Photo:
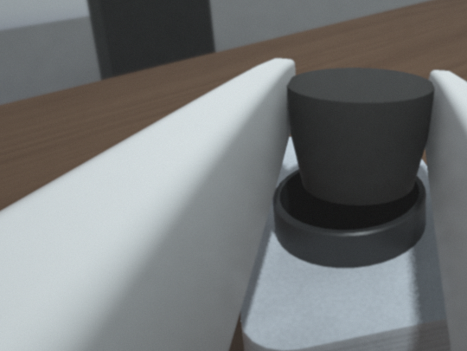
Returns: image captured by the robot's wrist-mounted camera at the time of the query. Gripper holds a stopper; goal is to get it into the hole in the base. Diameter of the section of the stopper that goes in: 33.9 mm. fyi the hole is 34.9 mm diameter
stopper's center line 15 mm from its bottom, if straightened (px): (357, 126)
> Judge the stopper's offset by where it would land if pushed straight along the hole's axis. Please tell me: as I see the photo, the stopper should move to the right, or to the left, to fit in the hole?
To the left
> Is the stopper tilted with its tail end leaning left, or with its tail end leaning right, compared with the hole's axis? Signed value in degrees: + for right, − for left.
3
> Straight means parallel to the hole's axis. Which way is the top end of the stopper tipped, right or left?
It's tipped right.
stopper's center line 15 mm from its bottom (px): (360, 124)
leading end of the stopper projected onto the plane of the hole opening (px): (358, 186)
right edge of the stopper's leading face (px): (413, 181)
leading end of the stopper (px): (358, 180)
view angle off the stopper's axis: 67 degrees
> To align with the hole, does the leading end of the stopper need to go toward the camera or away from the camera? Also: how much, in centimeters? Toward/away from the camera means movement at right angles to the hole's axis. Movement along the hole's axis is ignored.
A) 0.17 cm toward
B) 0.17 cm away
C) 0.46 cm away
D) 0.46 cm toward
A
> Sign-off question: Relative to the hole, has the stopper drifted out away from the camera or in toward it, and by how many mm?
Out away from the camera, 1.7 mm
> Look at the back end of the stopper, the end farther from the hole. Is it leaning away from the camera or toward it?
Away
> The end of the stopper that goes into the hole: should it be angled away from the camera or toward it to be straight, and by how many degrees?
Away from the camera, 5°
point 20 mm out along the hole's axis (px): (347, 116)
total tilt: 6 degrees
